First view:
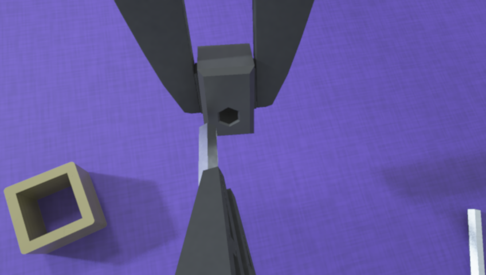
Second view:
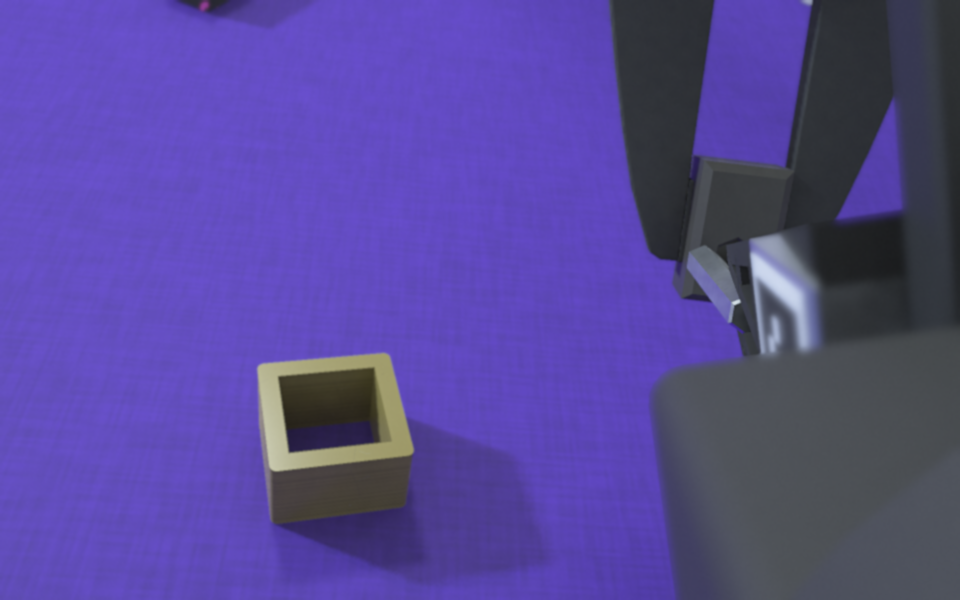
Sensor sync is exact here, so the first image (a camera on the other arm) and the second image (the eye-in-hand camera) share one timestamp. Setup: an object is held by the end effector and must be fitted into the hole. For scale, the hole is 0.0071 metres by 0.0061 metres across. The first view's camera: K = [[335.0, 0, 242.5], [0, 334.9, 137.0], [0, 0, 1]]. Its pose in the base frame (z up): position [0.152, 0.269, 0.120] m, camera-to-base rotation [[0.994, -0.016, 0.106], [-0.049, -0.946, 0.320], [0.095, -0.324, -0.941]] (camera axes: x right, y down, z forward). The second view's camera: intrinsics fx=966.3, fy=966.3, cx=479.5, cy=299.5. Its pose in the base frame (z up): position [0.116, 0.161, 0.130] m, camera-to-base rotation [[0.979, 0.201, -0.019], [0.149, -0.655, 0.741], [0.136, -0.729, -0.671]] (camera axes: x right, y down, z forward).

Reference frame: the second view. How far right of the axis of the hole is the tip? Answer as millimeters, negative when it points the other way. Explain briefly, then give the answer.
Tip at [701, 260], hole at [734, 258]
Gap along the axis ≈ 4.9 mm
Pushed straight in, it lands at [697, 256]
Its miss has a component of 36.7 px left
Scale that way ≈ 5.25 px/mm
Offset = 36.7 / 5.25 = 7.0 mm
So: -7.0
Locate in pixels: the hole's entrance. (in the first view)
[228, 117]
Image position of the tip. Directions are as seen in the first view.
[208, 129]
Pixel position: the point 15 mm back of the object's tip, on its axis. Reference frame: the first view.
[208, 163]
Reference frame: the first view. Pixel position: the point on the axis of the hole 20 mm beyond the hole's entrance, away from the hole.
[232, 161]
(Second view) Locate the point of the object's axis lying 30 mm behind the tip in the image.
[731, 295]
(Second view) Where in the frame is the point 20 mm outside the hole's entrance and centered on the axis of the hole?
[756, 279]
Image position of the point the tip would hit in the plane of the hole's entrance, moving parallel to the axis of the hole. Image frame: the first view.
[207, 119]
